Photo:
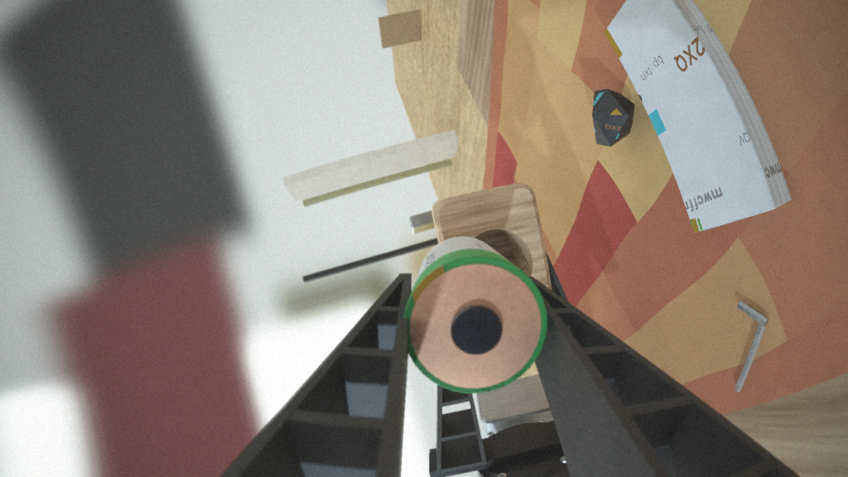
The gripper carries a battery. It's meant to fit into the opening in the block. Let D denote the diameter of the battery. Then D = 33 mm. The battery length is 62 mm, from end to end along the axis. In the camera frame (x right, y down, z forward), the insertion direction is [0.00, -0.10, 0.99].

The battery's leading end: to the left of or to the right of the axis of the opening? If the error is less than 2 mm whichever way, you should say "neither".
Left

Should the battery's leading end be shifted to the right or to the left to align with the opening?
Right

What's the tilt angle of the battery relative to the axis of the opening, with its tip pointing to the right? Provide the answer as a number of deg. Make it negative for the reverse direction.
2

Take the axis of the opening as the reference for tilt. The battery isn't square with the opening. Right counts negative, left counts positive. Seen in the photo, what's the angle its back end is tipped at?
2°

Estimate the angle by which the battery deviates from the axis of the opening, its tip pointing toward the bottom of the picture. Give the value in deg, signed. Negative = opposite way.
1

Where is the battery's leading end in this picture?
[461, 279]

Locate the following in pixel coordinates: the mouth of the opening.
[496, 266]

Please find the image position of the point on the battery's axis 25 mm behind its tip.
[466, 293]

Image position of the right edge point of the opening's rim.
[532, 266]

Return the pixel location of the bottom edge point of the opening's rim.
[495, 303]

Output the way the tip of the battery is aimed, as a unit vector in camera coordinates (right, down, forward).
[0.05, -0.08, 1.00]

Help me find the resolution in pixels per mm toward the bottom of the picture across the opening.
2.2

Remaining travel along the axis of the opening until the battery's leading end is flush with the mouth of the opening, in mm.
21.0 mm

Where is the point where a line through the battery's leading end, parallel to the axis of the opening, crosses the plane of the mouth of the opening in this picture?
[457, 269]

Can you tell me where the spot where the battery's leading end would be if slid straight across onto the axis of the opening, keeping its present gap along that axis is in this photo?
[506, 276]
